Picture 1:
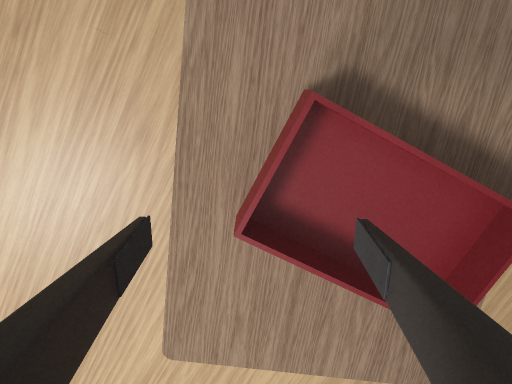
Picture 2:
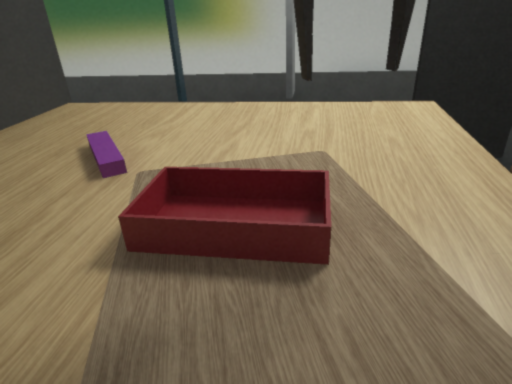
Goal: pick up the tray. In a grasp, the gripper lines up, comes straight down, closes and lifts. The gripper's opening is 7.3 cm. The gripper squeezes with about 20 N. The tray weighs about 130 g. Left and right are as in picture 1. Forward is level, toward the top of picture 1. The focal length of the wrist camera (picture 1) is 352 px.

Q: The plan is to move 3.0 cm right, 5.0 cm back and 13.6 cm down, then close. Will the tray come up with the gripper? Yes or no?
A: No
